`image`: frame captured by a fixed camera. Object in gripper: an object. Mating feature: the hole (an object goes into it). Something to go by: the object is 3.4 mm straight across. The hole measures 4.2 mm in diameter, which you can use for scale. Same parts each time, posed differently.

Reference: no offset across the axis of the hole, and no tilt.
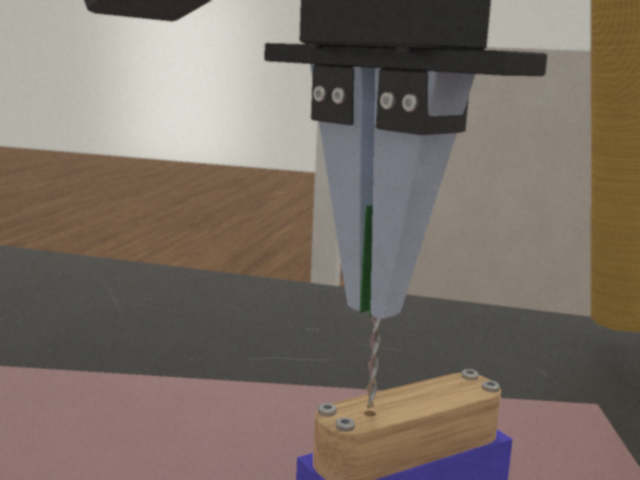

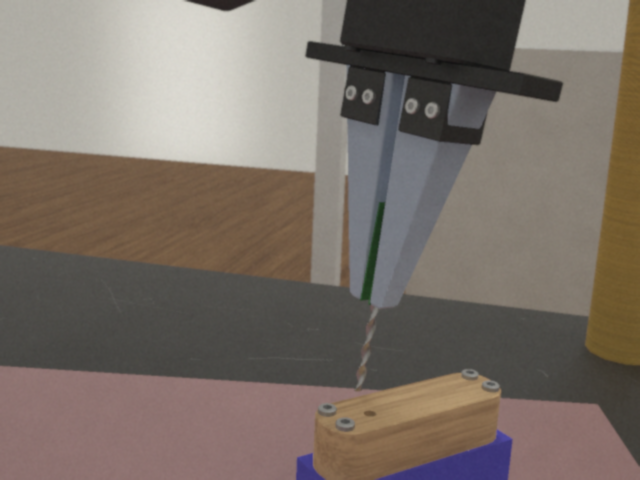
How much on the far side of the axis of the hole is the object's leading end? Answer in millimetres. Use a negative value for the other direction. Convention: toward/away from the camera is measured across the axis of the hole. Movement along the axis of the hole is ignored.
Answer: 16
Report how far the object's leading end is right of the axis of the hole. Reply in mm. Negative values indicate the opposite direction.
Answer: -5
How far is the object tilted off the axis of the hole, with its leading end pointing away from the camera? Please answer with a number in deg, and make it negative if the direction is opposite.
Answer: -1
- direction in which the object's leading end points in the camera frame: [-0.17, 0.96, 0.22]

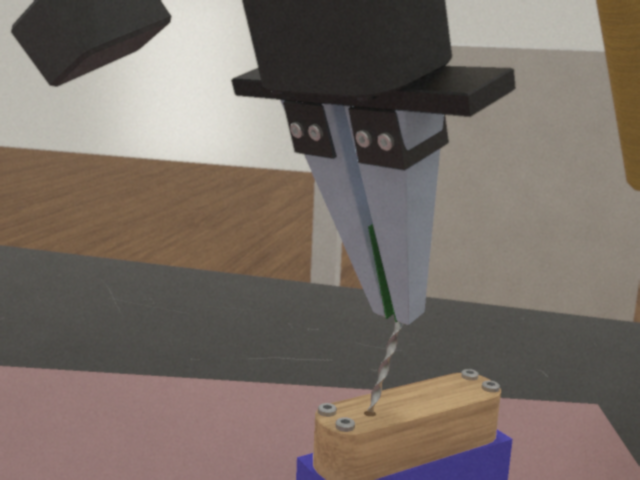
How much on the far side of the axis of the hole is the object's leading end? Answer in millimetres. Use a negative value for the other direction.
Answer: 0
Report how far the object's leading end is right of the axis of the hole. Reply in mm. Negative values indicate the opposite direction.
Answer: 0
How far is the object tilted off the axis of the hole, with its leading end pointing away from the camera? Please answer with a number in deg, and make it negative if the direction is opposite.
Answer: -16
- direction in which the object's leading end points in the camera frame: [-0.31, 0.95, -0.01]

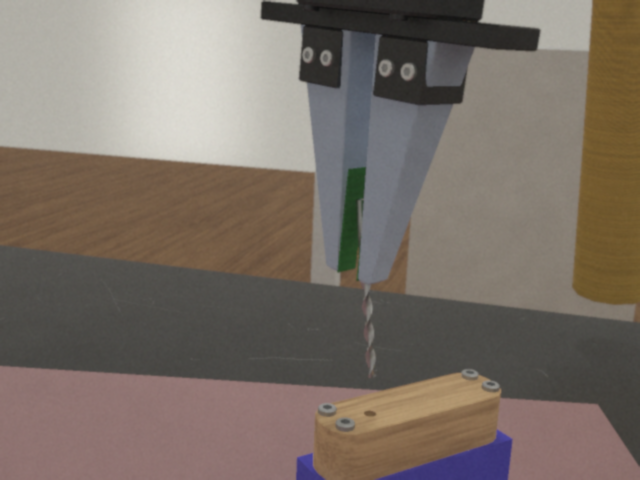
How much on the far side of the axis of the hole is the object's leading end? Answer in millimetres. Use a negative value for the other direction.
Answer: 1
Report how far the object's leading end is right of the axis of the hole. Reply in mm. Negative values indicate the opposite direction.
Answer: 0
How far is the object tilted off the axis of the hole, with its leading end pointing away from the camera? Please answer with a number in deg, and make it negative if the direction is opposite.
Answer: -7
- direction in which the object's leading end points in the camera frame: [0.07, 0.99, 0.11]

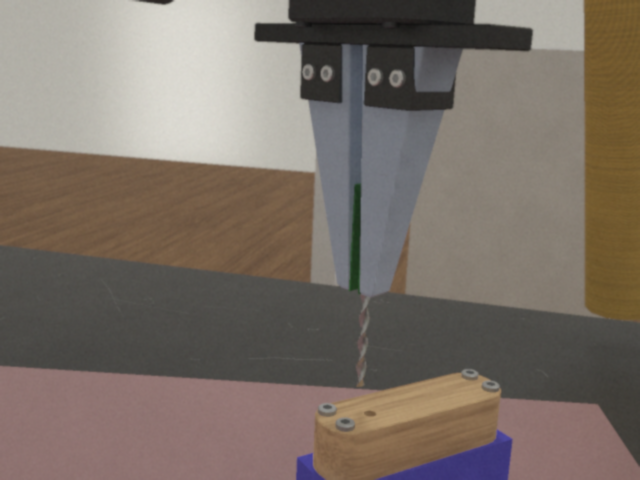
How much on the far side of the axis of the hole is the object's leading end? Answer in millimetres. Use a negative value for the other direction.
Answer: 3
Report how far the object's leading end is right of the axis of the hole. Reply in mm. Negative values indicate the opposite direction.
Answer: -4
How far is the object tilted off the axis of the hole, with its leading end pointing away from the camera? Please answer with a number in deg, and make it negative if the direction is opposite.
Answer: 0
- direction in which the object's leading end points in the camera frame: [-0.04, 0.97, 0.24]

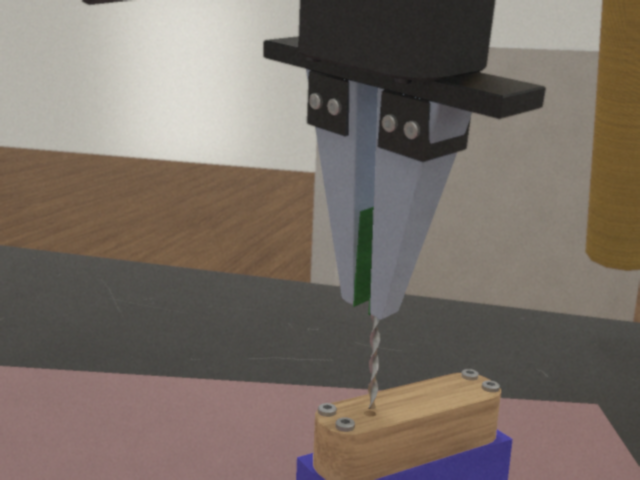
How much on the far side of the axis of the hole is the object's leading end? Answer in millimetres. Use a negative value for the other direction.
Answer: 3
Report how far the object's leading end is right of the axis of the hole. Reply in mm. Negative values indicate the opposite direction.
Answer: 1
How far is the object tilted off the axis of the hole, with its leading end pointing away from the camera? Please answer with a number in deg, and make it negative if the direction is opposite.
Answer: -12
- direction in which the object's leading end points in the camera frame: [-0.04, 1.00, 0.03]

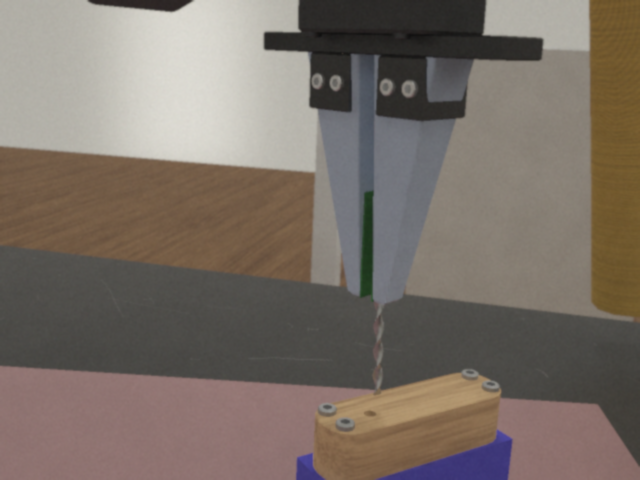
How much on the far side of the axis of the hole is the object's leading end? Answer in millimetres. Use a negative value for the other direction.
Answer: 2
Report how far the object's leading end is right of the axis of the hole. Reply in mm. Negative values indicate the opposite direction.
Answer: 2
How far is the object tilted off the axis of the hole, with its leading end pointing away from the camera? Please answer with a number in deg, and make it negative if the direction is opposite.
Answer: -2
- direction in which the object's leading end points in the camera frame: [0.00, 0.98, 0.20]

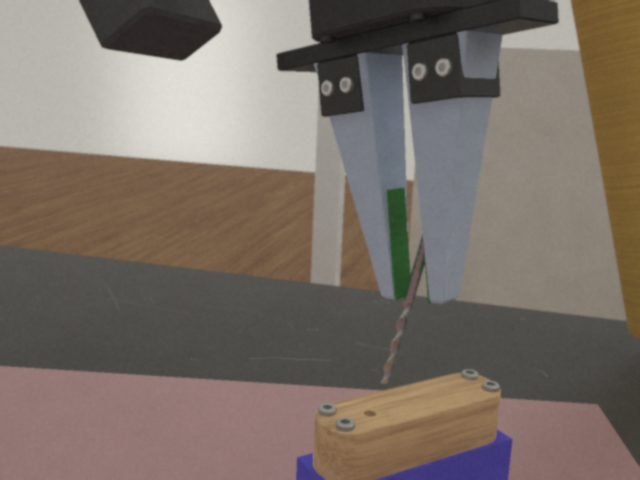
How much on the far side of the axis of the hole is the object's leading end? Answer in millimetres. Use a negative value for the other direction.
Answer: 5
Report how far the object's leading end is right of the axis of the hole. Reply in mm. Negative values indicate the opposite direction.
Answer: 4
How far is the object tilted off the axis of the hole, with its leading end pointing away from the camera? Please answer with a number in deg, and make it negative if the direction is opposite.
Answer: 10
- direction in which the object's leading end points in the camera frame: [-0.20, 0.89, 0.41]
